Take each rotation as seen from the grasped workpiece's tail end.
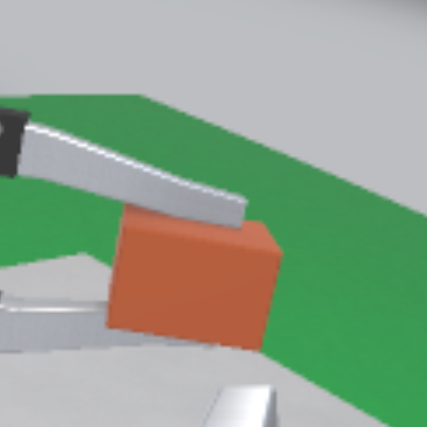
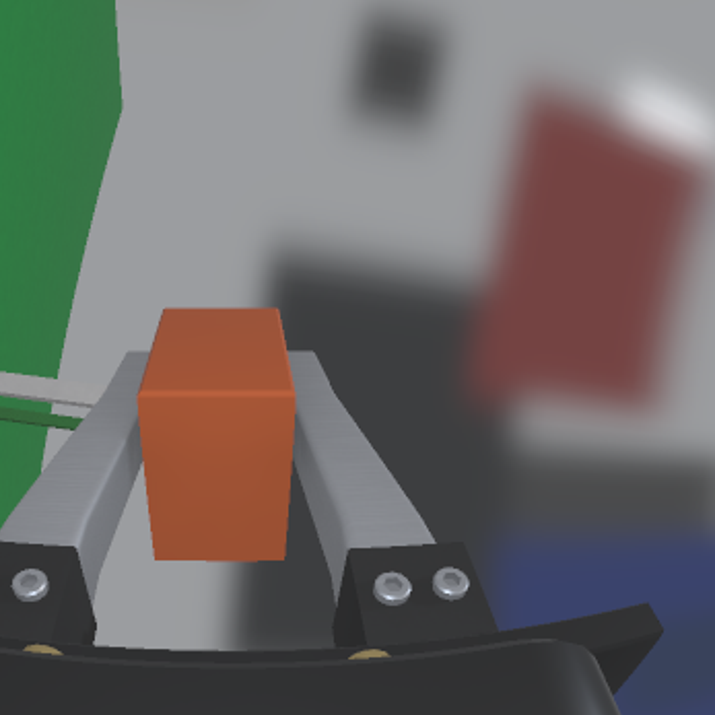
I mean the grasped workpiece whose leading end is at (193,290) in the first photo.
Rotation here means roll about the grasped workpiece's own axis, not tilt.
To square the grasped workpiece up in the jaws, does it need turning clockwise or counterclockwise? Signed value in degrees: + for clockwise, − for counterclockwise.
0.0
